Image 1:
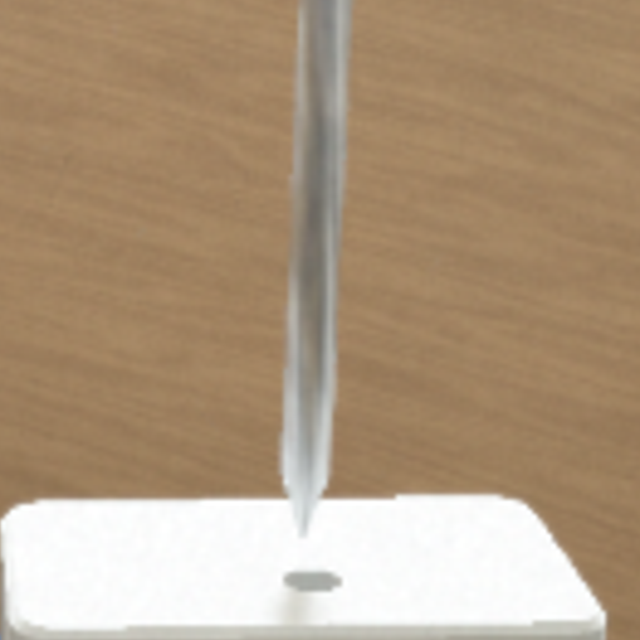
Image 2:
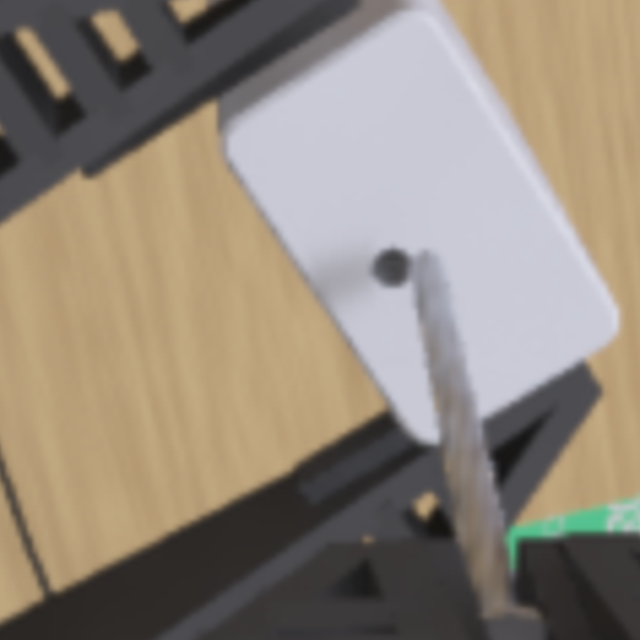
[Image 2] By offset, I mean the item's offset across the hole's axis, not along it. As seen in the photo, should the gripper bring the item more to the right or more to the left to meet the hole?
It should bring it more to the left.

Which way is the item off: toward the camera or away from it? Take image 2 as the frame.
Toward the camera, 0.9 mm.

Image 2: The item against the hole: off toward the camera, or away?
toward the camera

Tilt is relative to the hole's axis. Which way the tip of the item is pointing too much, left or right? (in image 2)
It points too much to the right.

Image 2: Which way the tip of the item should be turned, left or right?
It should be turned to the left.
